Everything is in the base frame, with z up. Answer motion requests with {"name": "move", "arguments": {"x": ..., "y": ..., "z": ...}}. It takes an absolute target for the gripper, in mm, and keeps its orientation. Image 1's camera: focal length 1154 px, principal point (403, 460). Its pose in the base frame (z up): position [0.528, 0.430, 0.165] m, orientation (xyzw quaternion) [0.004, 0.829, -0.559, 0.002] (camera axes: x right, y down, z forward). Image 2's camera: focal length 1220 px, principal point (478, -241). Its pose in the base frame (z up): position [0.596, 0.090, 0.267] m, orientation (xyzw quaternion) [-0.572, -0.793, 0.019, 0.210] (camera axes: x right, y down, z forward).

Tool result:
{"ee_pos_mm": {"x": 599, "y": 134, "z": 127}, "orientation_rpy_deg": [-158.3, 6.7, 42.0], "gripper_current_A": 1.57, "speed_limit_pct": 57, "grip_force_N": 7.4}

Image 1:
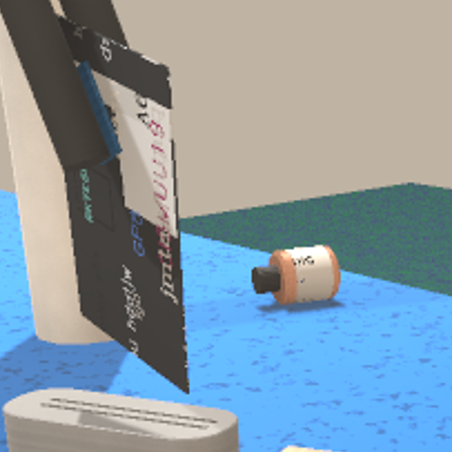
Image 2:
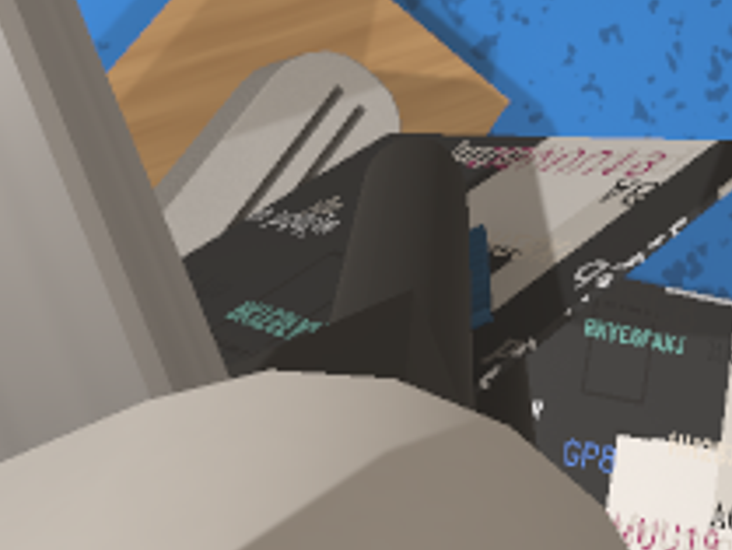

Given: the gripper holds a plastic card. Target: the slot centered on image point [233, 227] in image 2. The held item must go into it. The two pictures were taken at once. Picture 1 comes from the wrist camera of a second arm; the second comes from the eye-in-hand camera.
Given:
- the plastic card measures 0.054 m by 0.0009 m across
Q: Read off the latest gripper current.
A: 1.57 A
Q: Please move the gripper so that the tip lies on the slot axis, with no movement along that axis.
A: {"name": "move", "arguments": {"x": 601, "y": 135, "z": 127}}
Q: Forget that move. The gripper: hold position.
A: {"name": "move", "arguments": {"x": 599, "y": 134, "z": 127}}
